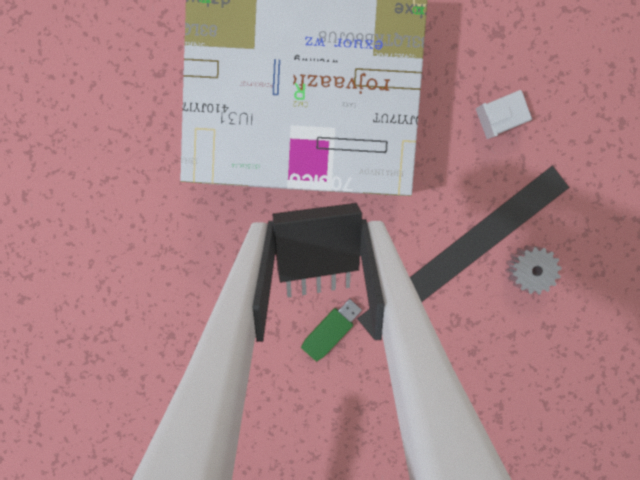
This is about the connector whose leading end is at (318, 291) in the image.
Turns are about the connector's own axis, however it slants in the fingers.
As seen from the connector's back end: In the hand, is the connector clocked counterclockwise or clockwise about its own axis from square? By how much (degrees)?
counterclockwise, 12 deg
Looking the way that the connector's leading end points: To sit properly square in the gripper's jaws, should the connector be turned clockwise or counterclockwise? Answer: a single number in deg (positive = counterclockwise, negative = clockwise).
-12
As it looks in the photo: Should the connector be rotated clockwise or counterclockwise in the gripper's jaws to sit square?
clockwise
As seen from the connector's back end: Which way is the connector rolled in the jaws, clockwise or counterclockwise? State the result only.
counterclockwise
